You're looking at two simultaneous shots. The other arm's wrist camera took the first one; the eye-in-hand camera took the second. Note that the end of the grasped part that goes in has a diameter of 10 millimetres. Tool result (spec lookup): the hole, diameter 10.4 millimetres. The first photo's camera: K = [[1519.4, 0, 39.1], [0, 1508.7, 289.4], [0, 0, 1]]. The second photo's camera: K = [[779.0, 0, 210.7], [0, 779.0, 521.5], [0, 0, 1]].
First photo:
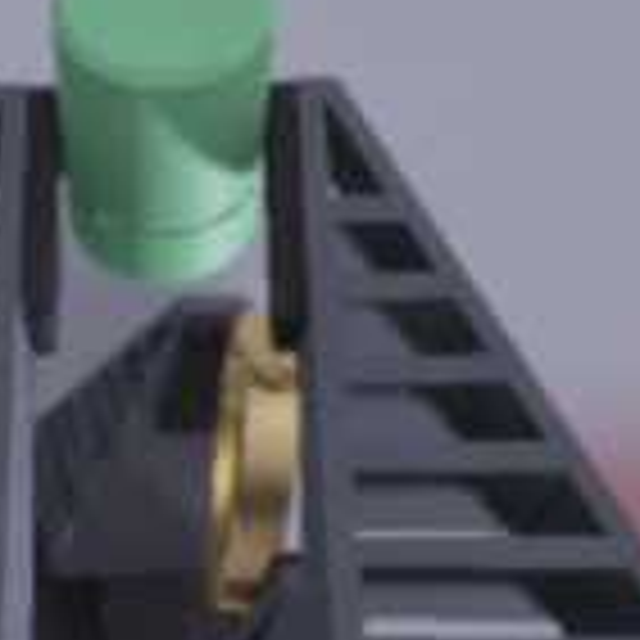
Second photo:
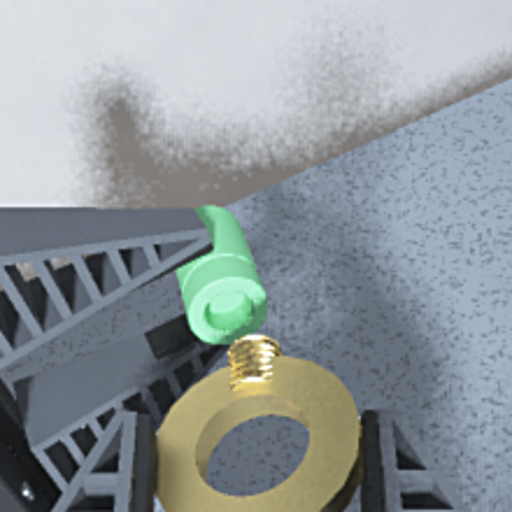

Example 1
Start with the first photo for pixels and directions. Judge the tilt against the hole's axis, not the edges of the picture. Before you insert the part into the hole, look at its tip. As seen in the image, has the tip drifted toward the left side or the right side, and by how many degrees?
The right side, 5 degrees
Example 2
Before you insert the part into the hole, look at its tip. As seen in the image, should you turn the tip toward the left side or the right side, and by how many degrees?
The left side, 5 degrees
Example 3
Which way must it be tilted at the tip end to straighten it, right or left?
left
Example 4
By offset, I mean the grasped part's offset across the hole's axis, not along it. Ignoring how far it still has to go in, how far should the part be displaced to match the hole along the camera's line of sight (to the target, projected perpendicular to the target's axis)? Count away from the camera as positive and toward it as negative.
-4 mm
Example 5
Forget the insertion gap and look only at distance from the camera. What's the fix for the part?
Move it toward the camera.
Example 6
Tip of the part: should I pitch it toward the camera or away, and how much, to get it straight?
Toward, 14°
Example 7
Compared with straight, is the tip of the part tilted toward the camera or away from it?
The tip is tilted 14° away from the camera.
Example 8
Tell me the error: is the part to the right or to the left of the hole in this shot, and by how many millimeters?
To the right, 13 millimeters
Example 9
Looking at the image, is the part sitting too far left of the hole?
No
